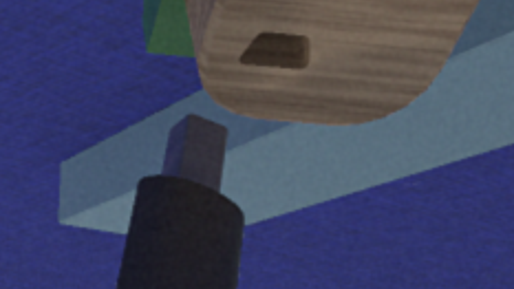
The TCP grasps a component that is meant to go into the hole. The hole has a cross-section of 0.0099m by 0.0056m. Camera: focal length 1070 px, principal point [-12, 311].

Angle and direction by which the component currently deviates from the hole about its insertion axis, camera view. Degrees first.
10° clockwise
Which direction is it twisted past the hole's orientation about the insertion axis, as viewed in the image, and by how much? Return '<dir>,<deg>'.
clockwise,10
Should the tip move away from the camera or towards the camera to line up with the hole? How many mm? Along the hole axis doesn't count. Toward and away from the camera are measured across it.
10 mm towards
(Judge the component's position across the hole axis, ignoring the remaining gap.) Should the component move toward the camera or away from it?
toward
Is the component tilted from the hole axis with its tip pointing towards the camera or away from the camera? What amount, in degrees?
6° away
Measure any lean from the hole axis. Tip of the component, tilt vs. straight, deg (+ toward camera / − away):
-6°
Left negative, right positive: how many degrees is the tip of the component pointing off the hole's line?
12°
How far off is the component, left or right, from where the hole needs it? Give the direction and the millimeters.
12 mm left
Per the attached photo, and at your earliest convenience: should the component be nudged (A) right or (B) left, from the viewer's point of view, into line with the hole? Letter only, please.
A
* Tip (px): [202, 130]
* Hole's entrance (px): [278, 50]
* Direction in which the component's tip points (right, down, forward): [0.23, -0.74, 0.64]
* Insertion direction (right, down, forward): [0.00, -0.78, 0.63]
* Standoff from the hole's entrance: 1 mm
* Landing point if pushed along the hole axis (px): [201, 125]
